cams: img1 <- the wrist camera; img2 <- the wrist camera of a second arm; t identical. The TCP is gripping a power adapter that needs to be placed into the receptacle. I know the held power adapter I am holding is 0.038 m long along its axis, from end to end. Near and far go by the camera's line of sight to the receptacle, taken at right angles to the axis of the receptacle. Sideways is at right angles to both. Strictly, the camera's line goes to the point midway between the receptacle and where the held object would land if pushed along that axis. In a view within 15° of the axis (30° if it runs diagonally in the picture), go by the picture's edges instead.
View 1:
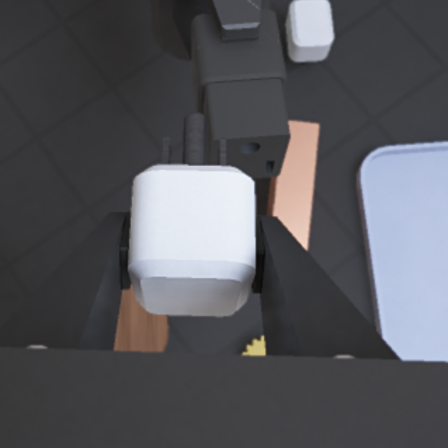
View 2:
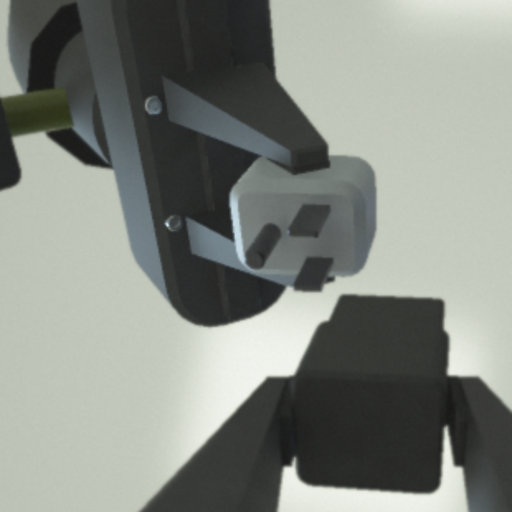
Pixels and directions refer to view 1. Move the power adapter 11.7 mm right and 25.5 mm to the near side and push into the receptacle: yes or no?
No. That move goes the wrong way. Tilt the power adapter's back end 6 degrees right, pivoting on its tip. Shift the power adapter 11.7 mm right and 25.5 mm to the far side. Then slide it straight in.
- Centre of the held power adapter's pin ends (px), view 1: (194, 131)
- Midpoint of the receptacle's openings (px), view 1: (247, 159)
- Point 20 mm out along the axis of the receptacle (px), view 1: (257, 229)
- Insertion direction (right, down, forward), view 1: [-0.07, -0.92, 0.39]
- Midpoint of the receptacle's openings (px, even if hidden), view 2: (390, 340)
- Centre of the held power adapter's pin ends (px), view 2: (280, 261)
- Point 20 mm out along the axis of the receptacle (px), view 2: (399, 304)
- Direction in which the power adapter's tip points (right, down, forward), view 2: [-0.13, 0.55, -0.82]
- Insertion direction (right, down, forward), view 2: [-0.12, 0.46, -0.88]
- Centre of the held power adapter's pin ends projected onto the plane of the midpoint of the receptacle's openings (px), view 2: (274, 269)
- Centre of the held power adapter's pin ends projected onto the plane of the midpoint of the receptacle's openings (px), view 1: (192, 111)
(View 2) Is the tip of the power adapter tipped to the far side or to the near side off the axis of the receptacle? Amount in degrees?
6 degrees to the far side
